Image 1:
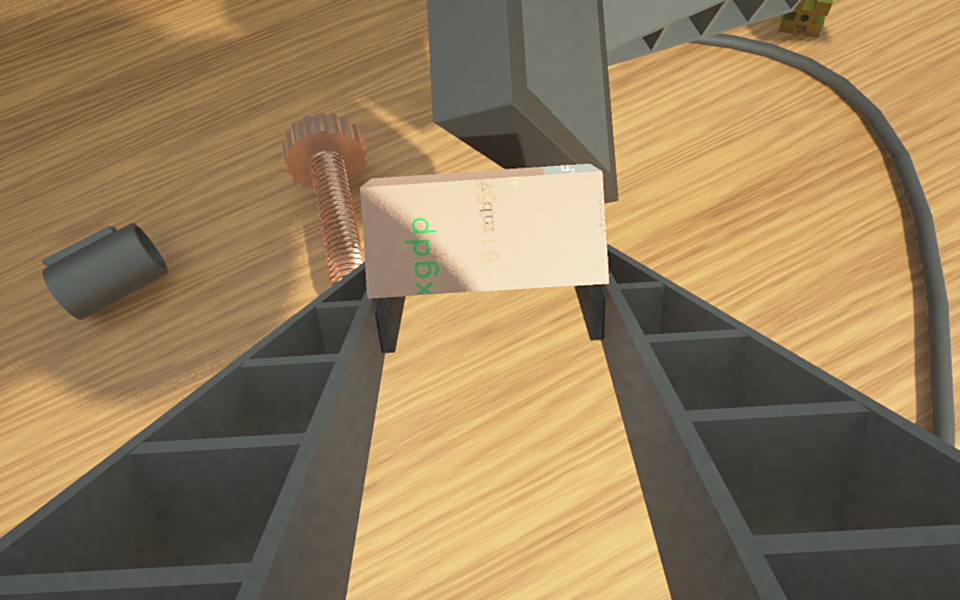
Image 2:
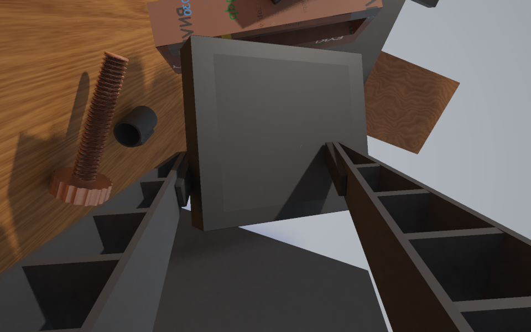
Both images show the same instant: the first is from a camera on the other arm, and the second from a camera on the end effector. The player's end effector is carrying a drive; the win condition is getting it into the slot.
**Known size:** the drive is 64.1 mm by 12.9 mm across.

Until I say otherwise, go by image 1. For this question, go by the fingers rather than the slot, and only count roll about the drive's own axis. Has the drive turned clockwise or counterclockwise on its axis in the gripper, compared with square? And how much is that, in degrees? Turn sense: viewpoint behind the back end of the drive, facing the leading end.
Clockwise, 27 degrees
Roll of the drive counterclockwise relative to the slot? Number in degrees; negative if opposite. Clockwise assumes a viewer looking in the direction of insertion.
-24
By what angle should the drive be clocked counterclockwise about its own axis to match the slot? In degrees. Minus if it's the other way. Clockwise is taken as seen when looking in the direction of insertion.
24
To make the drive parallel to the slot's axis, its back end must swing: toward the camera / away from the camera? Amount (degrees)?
Toward, 7 degrees
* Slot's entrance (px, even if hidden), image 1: (507, 204)
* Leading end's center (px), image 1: (545, 170)
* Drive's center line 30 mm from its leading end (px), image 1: (535, 21)
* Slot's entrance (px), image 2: (272, 41)
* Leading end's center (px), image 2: (277, 51)
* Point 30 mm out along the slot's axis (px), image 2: (287, 122)
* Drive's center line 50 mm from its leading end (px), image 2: (287, 195)
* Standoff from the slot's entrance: 6 mm
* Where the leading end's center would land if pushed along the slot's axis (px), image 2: (273, 34)
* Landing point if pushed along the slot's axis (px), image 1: (547, 202)
